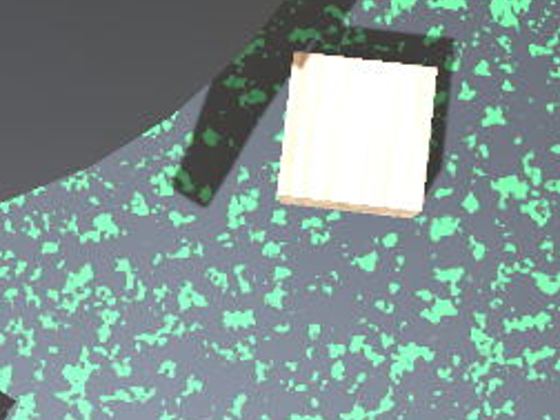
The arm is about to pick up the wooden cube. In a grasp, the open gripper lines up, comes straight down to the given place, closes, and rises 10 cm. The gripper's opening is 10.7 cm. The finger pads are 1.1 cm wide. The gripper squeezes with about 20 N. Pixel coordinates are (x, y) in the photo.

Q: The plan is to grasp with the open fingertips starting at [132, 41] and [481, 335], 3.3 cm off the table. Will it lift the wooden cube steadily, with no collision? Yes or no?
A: No
